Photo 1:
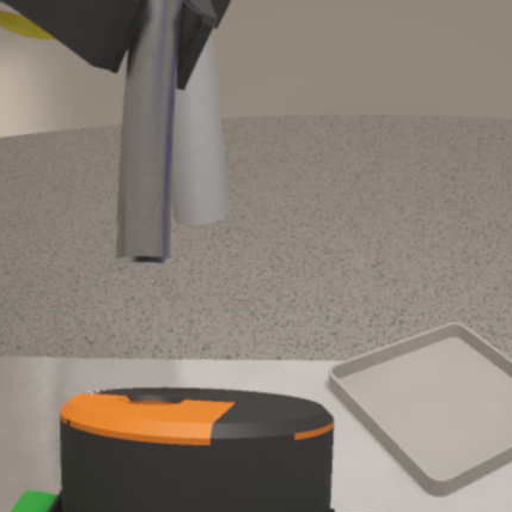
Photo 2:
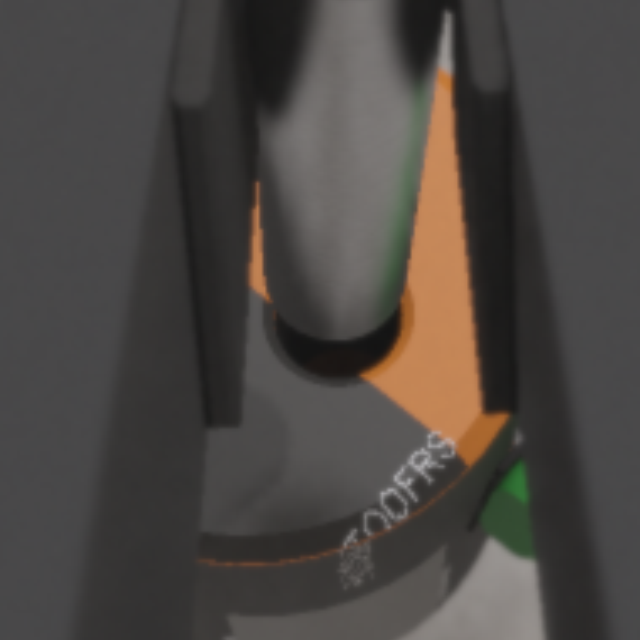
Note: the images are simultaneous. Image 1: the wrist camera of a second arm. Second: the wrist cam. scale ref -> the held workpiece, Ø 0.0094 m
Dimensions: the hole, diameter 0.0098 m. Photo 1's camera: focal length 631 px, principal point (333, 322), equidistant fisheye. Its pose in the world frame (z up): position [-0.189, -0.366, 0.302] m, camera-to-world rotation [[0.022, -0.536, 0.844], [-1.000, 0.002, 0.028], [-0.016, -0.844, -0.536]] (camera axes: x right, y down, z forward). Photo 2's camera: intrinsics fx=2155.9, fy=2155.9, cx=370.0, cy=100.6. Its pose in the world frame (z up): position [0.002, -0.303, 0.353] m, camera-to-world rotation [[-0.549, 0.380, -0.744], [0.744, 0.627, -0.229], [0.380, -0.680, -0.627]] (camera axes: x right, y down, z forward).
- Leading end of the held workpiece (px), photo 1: (143, 264)
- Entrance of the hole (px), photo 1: (150, 400)
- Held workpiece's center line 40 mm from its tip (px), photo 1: (153, 48)
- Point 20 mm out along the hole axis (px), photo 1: (154, 278)
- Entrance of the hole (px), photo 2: (338, 313)
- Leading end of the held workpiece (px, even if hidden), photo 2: (335, 274)
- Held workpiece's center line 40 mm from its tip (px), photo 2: (344, 38)
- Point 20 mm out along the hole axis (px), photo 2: (332, 221)
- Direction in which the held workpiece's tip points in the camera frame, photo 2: [-0.03, 0.36, 0.93]
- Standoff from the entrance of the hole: 22.4 mm
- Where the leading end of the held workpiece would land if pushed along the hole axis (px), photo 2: (341, 371)
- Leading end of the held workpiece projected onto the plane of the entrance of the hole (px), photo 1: (138, 396)

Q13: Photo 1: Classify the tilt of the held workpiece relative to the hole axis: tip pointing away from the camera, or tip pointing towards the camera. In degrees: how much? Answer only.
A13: Towards, 1°

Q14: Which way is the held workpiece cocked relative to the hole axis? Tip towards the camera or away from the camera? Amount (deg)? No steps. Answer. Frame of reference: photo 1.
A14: Towards, 1°

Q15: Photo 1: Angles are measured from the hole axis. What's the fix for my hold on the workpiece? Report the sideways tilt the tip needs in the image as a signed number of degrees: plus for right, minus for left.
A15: -3°

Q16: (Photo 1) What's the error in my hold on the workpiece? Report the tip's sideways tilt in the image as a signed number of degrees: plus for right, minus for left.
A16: 3°

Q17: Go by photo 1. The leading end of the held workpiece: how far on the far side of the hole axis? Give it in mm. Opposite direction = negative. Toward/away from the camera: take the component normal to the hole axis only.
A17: 4.1

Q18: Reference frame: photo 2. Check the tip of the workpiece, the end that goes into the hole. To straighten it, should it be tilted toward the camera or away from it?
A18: Toward the camera

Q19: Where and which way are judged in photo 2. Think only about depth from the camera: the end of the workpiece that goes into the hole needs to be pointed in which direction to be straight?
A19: Toward the camera
